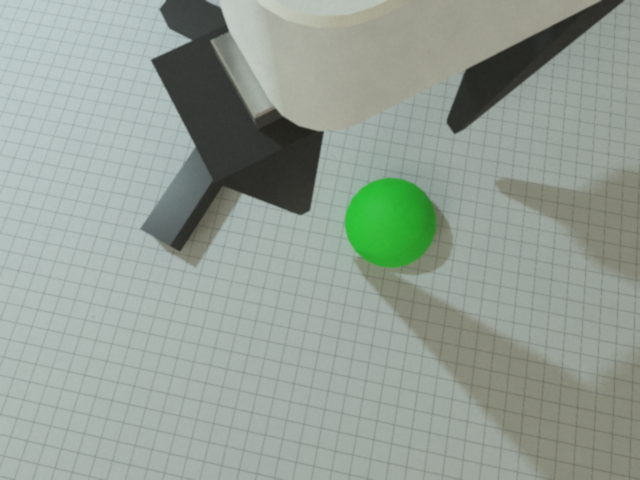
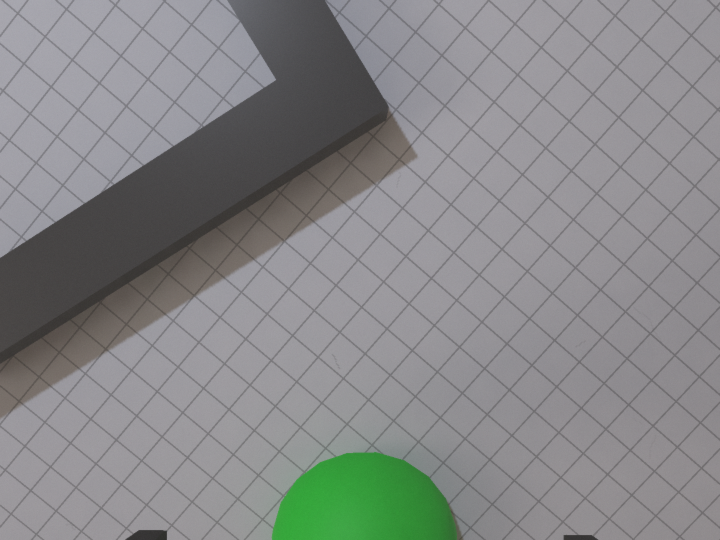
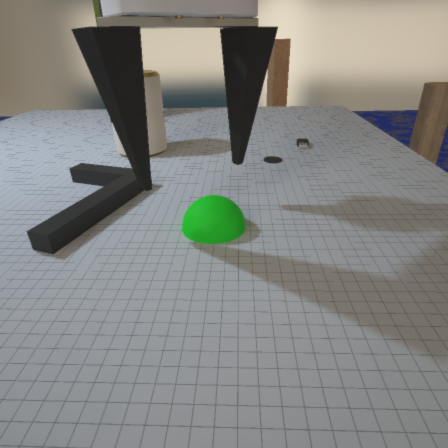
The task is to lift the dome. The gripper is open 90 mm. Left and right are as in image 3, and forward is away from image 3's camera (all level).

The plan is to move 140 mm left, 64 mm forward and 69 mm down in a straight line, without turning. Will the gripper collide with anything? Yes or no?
Yes
